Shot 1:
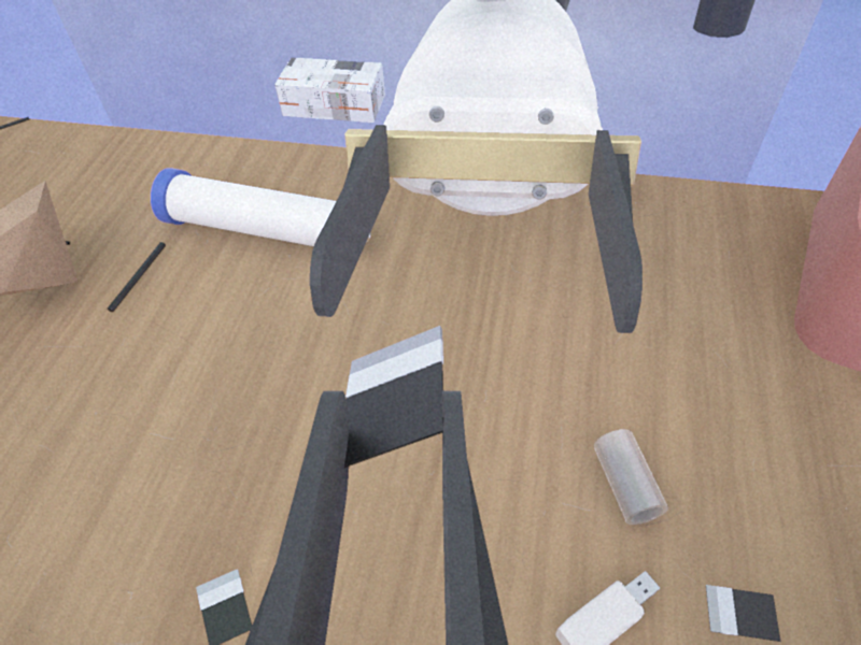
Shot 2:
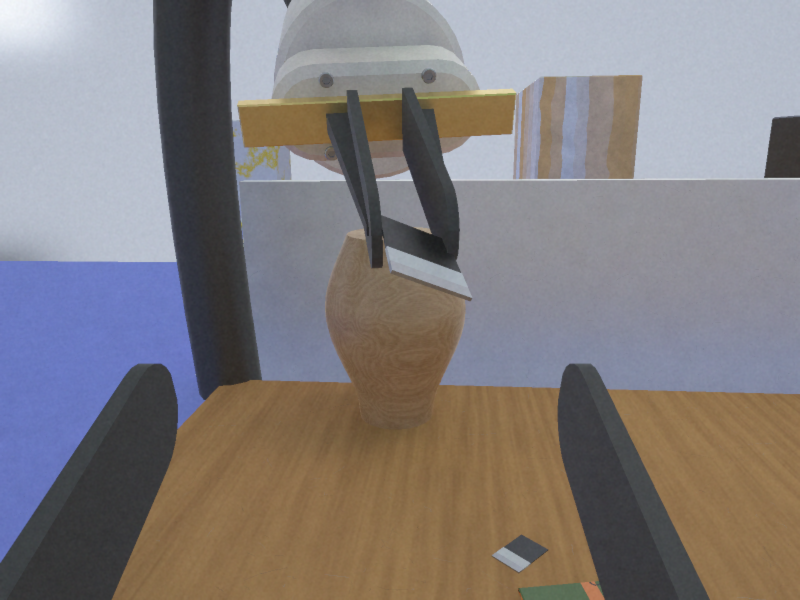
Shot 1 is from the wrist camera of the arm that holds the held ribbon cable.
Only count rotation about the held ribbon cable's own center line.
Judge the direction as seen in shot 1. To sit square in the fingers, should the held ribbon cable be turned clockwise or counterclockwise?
Clockwise
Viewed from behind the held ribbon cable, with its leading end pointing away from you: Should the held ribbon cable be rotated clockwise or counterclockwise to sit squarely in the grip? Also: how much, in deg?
Clockwise, 26.0°
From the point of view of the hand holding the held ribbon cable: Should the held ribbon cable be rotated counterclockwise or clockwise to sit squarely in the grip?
Clockwise
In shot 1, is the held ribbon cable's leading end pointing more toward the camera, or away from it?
Away
